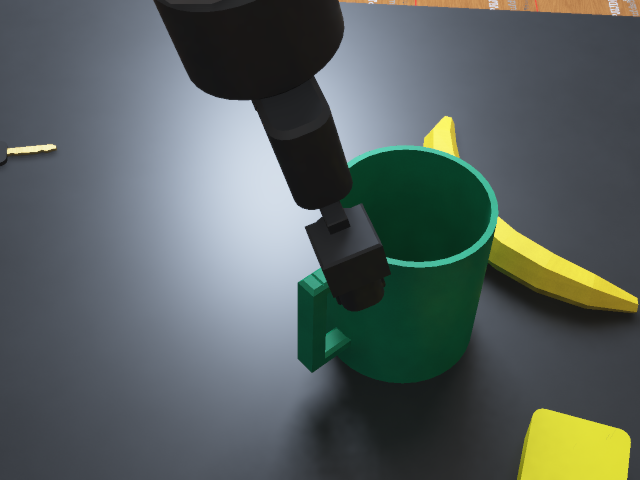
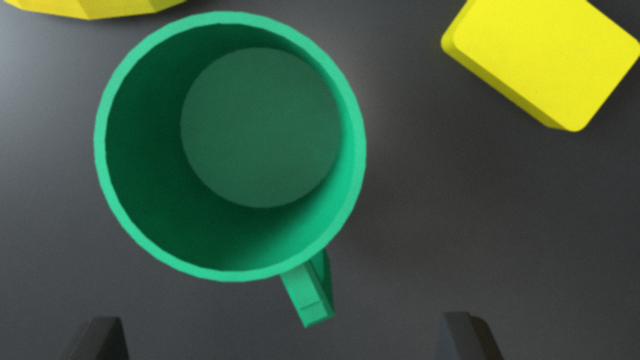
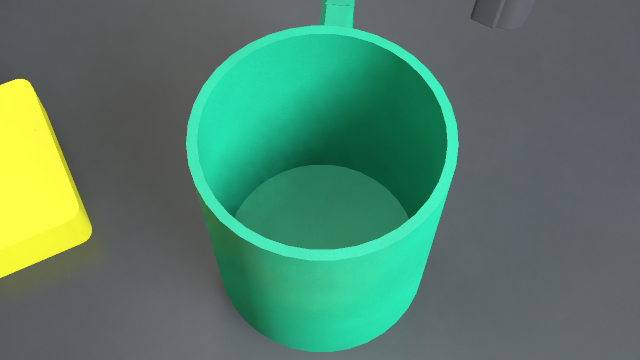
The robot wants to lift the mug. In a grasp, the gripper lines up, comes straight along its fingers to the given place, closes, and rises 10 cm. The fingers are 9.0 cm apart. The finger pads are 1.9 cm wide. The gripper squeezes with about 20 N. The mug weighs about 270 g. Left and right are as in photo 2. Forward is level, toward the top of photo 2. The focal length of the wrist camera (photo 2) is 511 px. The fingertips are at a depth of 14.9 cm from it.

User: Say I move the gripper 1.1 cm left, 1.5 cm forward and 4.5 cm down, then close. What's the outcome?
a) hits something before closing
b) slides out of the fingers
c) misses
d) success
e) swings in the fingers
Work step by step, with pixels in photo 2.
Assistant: Open fingertips: [138, 247] and [380, 244]
Their height above the table: 8.0 cm
Way in: clear.
The fingers overlap it by 2.0 cm from their tips.
Width at the pads: 6.2 cm
Once gripped, the pads press on it head-on.
Weight: about 270 g
Center of mass: [257, 149]
The pads can hold that.
Answer: d

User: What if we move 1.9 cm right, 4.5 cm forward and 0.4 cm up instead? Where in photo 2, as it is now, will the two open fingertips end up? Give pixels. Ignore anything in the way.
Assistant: [182, 197] and [516, 193]

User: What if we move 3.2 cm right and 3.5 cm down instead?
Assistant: [253, 296] and [503, 293]
